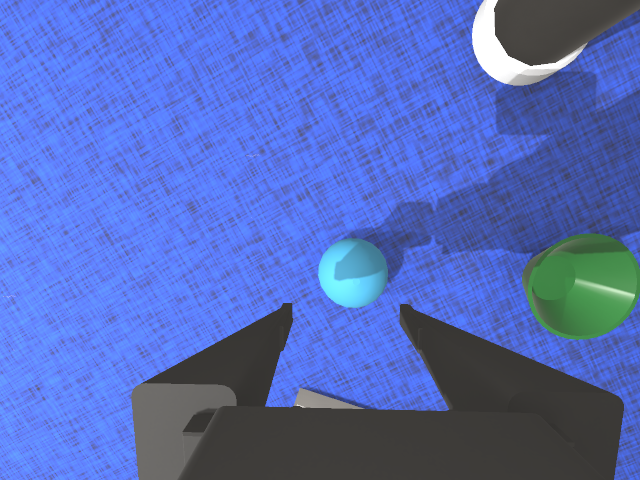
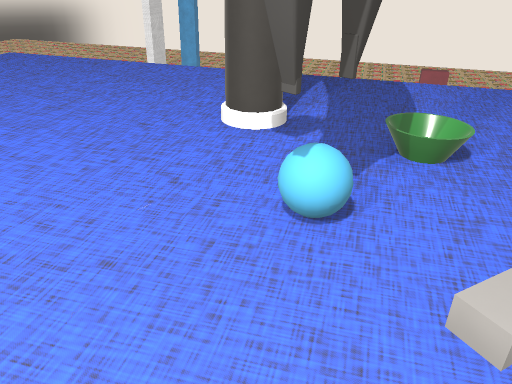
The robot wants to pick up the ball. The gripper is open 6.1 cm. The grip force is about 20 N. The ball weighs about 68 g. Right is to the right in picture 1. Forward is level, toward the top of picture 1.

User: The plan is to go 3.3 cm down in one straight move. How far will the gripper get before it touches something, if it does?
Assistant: All the way
